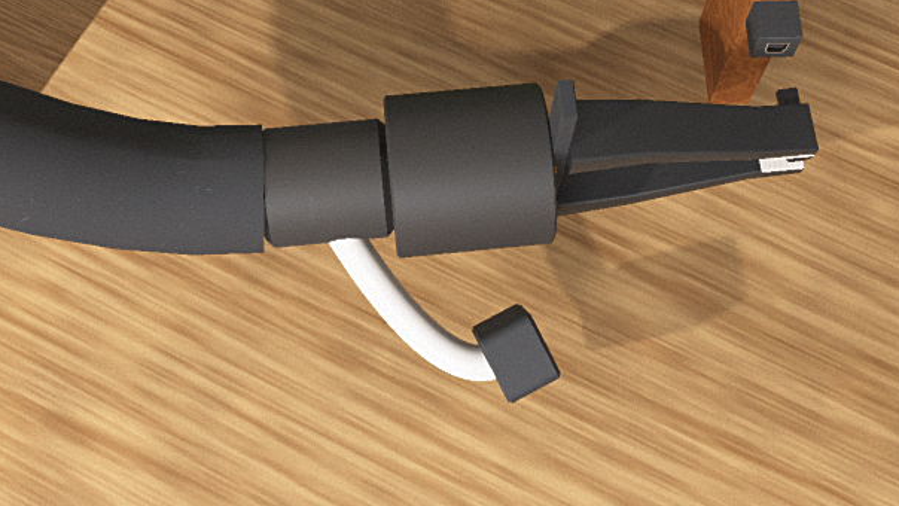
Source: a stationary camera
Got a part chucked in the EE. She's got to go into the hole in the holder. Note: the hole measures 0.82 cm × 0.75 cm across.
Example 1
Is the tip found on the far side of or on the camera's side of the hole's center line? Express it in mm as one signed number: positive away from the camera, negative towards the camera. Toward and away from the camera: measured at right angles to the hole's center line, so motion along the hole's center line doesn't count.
0.3
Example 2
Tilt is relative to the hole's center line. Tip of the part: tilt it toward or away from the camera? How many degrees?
Away, 8°
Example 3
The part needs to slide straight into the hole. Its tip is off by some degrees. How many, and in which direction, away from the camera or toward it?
8 degrees, toward the camera.
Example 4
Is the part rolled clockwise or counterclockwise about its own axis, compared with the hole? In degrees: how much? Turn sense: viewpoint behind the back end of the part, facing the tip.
Can't tell exactly from this view: probably between 32° clockwise and 4° counterclockwise. A closer look or another angle would help.
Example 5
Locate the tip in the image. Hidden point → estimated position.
(785, 91)
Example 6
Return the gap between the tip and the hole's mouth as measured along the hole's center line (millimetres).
20.1
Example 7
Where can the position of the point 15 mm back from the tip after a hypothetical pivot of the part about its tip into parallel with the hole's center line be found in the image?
(790, 124)
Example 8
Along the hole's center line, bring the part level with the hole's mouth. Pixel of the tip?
(778, 48)
